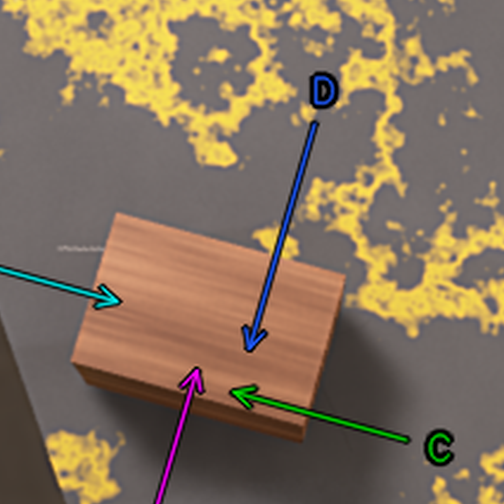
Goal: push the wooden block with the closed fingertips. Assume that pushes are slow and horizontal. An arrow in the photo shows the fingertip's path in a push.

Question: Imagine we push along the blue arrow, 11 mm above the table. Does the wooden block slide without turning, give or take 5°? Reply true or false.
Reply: false
